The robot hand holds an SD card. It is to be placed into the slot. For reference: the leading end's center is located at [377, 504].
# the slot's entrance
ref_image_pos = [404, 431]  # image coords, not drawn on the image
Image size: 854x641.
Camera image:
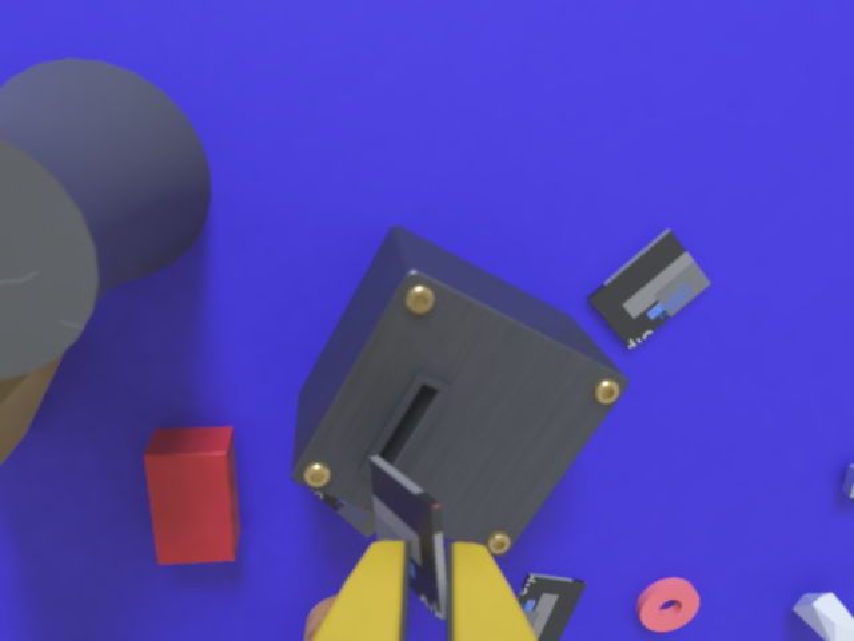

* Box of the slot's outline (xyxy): [371, 385, 439, 475]
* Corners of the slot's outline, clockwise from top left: [423, 385], [439, 392], [387, 475], [371, 469]
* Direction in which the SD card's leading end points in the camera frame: [-0.45, -0.10, 0.89]
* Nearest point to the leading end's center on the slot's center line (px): [409, 454]
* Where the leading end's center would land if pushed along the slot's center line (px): [374, 478]

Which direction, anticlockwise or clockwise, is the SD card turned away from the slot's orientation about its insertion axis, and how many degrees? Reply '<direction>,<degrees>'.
anticlockwise,30

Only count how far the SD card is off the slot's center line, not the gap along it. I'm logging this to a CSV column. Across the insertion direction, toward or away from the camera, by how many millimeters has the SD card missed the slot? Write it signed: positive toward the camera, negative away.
-12.4

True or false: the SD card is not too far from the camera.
False

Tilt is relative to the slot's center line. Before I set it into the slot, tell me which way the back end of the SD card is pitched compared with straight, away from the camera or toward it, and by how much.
Toward the camera by 13°

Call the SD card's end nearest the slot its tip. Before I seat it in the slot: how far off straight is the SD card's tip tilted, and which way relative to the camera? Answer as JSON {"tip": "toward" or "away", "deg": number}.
{"tip": "away", "deg": 13}

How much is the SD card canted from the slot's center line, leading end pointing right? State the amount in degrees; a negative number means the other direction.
-20

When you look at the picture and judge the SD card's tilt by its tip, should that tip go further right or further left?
The tip should go further right.

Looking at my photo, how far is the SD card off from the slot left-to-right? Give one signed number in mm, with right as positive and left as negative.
-9.1 mm
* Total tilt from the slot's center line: 24 degrees
